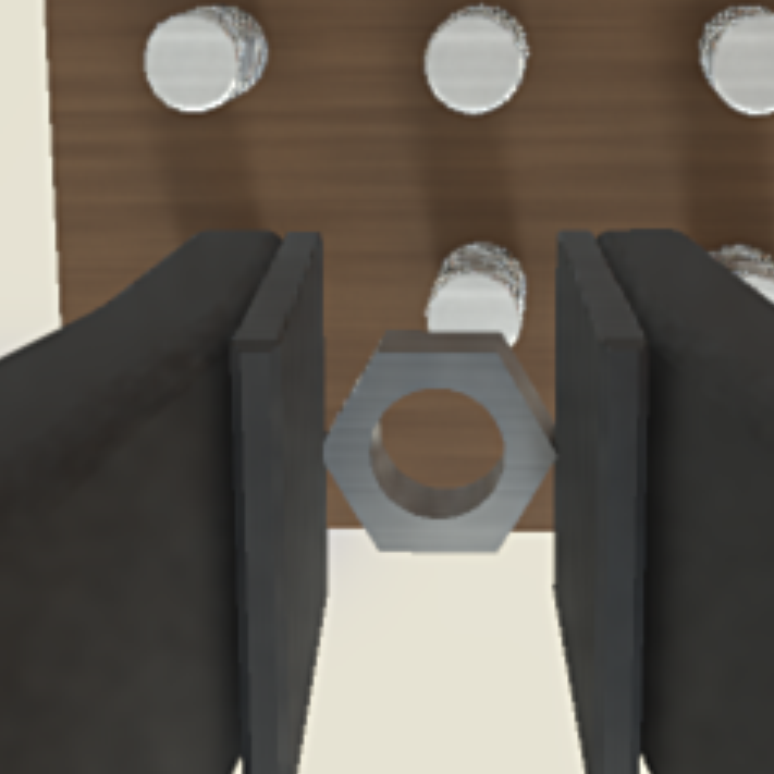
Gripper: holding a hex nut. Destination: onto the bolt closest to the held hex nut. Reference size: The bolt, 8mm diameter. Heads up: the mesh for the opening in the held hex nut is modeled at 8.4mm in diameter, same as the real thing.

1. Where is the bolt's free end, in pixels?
[473, 318]
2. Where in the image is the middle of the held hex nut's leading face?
[444, 426]
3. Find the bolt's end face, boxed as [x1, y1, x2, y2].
[427, 273, 519, 364]
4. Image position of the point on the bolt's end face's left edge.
[427, 318]
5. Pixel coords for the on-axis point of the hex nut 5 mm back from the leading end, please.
[439, 446]
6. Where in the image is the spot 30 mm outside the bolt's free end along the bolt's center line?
[451, 406]
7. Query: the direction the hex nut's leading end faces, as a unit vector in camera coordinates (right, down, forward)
[0.06, -0.25, 0.97]
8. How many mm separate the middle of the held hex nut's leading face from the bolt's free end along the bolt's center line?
Can't tell exactly from nearly end-on: roughly 33 to 50 mm. A side view would settle it.
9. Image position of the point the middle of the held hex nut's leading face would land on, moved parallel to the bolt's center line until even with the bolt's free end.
[472, 317]
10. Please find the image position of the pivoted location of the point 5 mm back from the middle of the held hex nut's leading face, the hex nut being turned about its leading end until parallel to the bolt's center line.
[439, 446]
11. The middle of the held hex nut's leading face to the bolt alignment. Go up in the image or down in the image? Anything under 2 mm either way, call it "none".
none
